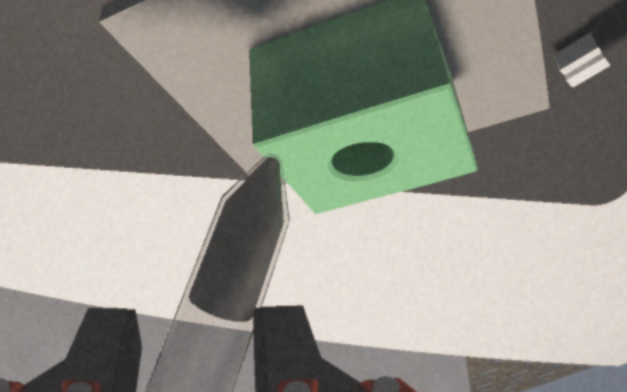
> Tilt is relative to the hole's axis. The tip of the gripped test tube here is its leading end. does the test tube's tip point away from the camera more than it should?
yes
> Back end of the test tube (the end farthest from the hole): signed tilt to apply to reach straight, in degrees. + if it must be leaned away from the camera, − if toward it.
4°
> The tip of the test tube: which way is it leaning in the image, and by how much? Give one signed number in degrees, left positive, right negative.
-19°
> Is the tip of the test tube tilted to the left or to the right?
The tip is tilted to the right.
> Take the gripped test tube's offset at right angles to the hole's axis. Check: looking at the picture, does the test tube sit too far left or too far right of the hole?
Too far left
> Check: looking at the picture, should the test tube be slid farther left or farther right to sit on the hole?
Farther right
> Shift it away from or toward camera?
Away
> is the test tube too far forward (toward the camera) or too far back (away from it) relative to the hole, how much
too far forward, 20.8 mm
